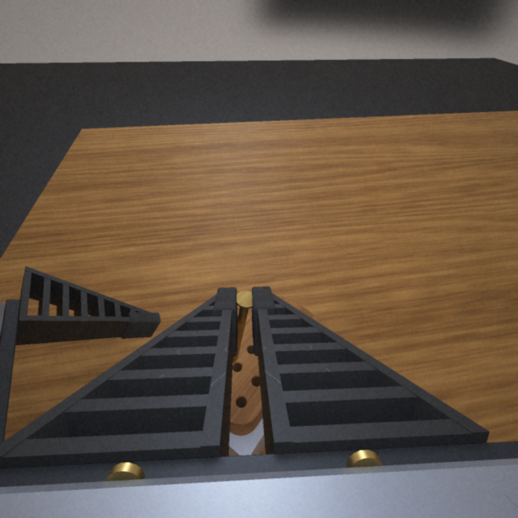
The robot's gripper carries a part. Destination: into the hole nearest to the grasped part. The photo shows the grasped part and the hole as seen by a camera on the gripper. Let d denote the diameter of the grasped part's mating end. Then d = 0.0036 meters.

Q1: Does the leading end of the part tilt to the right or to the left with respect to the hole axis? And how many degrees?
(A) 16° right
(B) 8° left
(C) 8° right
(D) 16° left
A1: B

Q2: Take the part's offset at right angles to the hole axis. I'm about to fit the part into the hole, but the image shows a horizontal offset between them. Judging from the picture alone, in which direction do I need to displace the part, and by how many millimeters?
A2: Right, 2.0 mm.

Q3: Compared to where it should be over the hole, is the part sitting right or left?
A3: left

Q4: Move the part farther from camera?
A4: Yes

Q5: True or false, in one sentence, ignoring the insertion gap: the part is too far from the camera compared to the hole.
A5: False, it is not too far from the camera.

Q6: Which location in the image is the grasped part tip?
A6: [233, 362]

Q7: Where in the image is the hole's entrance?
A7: [237, 367]

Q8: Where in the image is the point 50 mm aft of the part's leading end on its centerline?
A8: [245, 302]

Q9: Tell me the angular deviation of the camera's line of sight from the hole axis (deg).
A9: 25°

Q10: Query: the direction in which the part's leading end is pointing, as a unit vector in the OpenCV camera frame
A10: [-0.16, 0.72, 0.68]

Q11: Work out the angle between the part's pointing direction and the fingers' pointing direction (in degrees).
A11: 63°

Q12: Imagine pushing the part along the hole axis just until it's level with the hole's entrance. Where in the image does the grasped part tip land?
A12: [234, 374]

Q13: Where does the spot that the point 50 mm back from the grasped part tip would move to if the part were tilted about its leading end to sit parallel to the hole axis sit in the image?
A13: [228, 304]

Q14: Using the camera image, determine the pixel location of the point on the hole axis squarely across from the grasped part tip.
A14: [236, 355]

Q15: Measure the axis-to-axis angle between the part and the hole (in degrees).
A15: 8°

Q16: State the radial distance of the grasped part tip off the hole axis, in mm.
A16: 4.3 mm
